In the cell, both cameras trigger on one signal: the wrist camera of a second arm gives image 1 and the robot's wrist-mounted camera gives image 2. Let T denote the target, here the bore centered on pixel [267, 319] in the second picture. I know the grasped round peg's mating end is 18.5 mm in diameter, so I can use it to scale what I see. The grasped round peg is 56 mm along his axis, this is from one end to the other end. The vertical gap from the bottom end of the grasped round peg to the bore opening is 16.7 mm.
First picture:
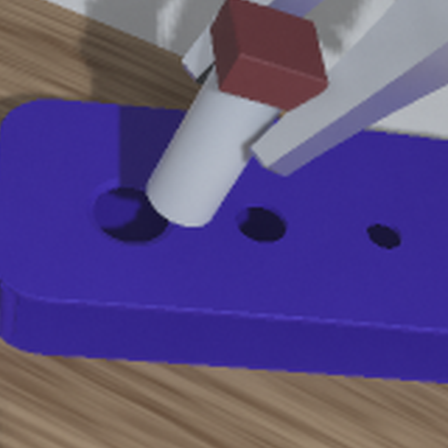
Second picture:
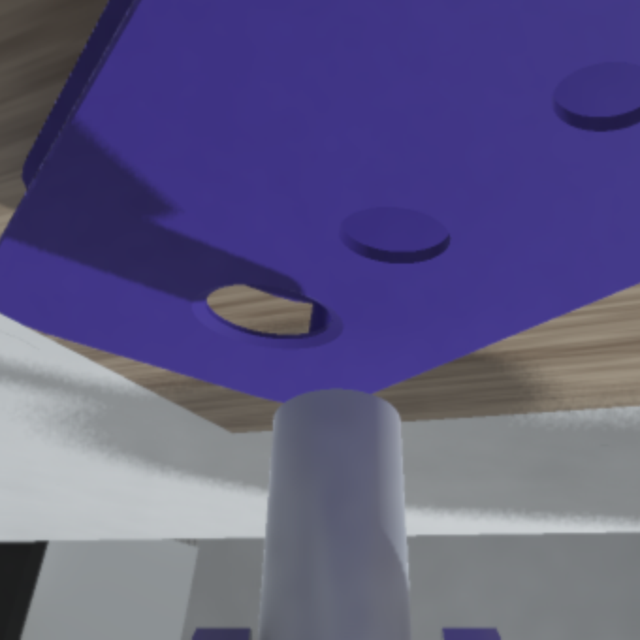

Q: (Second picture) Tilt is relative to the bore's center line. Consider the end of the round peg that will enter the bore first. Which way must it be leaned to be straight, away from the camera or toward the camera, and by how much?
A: Toward the camera, 13°
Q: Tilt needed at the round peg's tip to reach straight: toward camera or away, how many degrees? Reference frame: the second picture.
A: Toward, 13°
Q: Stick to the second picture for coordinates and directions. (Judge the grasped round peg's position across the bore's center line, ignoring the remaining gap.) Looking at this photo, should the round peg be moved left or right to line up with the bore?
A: It should be moved left.
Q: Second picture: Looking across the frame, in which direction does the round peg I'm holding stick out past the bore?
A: To the right.
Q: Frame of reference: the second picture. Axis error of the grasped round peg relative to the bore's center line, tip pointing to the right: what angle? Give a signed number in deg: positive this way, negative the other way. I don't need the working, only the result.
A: -5
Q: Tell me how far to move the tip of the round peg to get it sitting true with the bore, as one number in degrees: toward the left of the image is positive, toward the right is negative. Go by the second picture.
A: -5°
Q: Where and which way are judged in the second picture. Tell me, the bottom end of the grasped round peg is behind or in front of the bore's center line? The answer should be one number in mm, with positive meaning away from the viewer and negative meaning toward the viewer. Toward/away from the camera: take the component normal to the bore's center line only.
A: -5
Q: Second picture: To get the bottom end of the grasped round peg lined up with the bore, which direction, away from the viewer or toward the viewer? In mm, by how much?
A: away, 5 mm
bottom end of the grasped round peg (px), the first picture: (180, 198)
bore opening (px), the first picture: (131, 211)
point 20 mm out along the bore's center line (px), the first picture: (142, 159)
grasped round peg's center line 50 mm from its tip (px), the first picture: (266, 56)
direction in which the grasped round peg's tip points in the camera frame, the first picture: [-0.30, 0.51, 0.81]
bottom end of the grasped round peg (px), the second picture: (336, 423)
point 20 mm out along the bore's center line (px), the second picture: (246, 443)
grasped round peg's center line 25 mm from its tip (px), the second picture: (335, 607)
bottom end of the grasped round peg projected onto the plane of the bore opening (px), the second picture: (348, 317)
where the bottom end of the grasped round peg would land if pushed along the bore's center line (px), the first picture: (170, 240)
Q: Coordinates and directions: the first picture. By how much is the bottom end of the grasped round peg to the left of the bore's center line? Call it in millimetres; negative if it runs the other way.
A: -12
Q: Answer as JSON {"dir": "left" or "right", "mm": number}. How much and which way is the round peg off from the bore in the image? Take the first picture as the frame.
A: {"dir": "right", "mm": 12}
